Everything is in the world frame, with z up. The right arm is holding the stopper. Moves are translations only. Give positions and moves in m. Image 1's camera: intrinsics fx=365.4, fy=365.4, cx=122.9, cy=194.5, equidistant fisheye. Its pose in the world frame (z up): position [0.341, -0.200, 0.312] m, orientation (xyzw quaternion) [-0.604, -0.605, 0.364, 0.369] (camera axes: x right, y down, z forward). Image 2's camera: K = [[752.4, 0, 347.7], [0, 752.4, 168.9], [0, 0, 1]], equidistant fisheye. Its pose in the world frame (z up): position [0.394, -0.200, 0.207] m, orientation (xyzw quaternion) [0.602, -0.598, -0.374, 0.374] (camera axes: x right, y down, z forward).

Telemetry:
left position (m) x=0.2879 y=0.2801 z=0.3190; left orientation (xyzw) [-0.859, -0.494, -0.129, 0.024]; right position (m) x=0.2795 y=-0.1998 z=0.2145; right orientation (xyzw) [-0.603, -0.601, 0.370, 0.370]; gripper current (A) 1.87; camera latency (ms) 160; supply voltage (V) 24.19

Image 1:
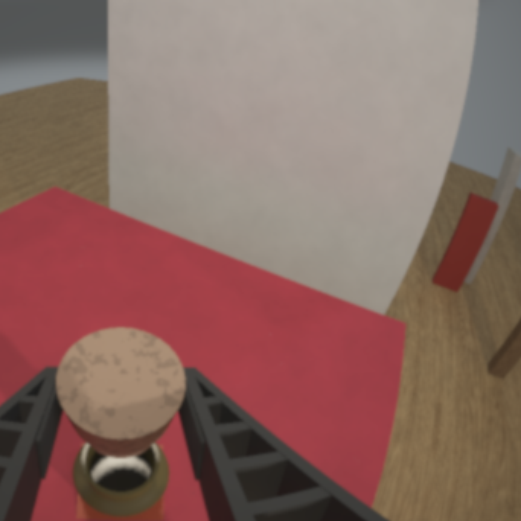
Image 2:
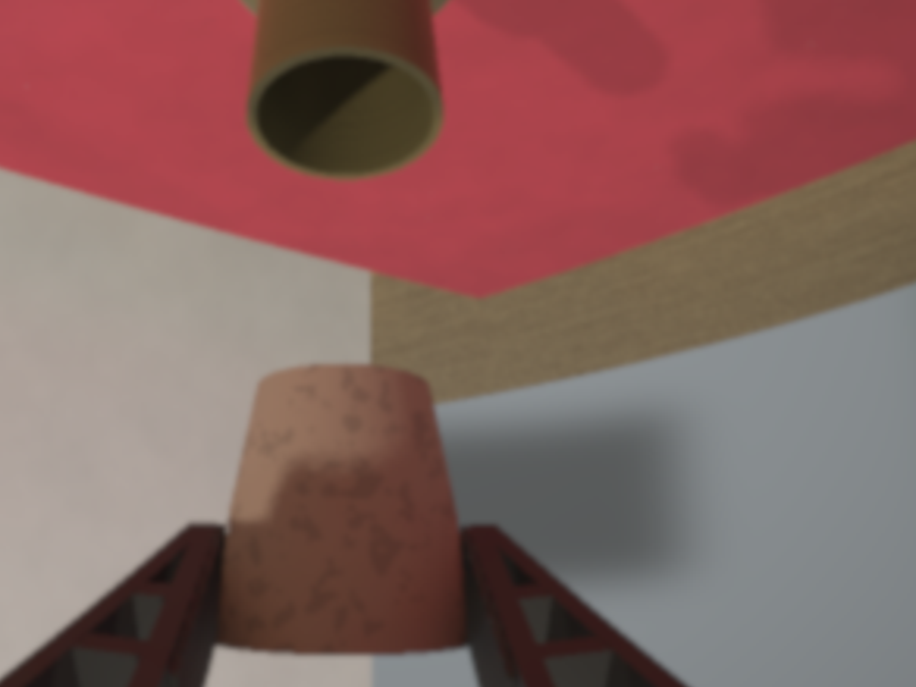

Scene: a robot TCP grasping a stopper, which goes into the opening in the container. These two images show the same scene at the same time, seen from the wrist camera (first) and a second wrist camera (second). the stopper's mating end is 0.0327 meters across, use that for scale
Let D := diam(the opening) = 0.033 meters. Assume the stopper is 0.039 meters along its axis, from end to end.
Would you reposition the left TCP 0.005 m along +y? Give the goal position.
x=0.2879 y=0.2851 z=0.3190
